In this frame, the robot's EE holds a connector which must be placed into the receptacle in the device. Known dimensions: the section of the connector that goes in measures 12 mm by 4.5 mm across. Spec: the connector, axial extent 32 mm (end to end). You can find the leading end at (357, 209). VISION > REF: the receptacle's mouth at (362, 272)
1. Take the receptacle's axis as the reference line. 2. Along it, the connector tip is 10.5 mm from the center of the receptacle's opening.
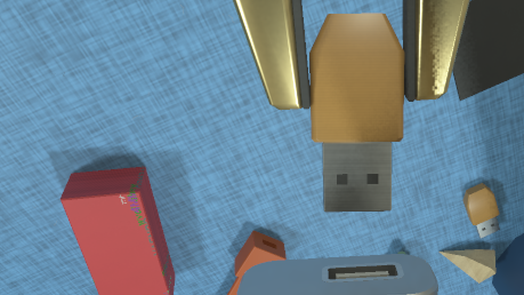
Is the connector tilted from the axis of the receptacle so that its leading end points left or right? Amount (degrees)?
left, 2°
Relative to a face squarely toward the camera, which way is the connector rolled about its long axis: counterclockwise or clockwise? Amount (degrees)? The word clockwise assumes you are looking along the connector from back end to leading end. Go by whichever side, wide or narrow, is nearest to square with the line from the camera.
counterclockwise, 3°
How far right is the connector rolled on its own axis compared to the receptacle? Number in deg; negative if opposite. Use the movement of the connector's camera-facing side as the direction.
-1
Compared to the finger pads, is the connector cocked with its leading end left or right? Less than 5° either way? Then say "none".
none
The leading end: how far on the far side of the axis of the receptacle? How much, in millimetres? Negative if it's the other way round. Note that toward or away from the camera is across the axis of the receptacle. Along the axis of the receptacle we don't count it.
3.9
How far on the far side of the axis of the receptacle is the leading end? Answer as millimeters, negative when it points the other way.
3.9
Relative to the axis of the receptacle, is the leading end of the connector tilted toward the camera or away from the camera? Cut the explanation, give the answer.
toward
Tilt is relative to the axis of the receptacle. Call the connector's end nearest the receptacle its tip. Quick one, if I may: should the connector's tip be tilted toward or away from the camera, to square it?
Away
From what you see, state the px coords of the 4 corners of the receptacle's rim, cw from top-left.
(327, 268), (394, 264), (398, 276), (328, 279)
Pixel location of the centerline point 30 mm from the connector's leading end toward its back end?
(356, 31)
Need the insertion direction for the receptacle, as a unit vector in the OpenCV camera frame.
[0.04, 0.92, 0.39]
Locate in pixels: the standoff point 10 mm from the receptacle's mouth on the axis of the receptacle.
(360, 219)
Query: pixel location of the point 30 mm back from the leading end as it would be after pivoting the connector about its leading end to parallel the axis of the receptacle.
(350, 28)
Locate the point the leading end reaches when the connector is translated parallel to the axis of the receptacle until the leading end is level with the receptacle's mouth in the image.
(358, 263)
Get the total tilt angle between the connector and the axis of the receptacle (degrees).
10°
